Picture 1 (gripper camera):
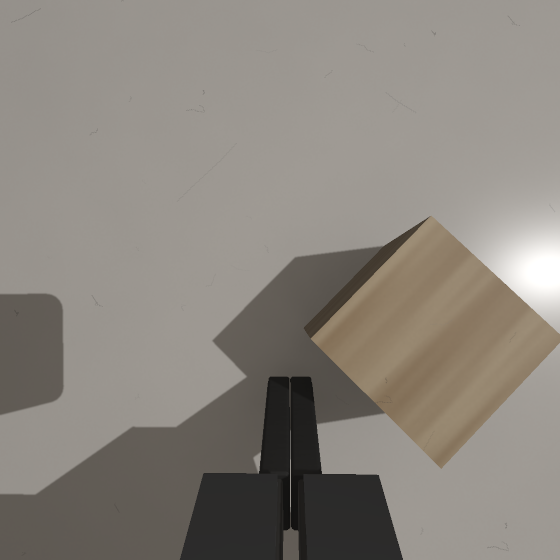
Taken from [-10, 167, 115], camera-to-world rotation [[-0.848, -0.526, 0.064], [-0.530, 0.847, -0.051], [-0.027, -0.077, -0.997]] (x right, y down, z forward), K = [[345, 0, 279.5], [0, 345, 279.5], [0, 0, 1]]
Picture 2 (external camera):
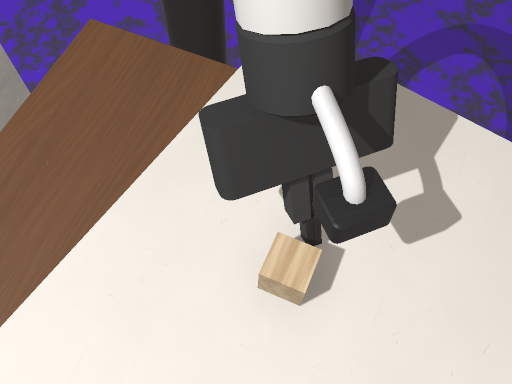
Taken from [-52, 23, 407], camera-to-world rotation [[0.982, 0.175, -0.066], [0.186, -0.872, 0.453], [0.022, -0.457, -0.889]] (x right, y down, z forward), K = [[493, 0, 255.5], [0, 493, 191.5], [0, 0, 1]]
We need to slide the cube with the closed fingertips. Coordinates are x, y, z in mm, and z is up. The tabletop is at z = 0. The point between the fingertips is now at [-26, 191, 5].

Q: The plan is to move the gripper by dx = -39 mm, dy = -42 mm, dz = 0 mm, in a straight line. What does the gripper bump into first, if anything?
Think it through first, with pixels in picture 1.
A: Path of the gripper's tip: [290, 399] to [469, 351]
Height above the table: 5 mm to 5 mm
After 10 mm, a finger hits the cube at [343, 368].
Answer: The cube

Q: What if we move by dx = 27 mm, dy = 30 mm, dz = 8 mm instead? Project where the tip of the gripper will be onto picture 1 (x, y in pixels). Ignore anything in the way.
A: [157, 443]
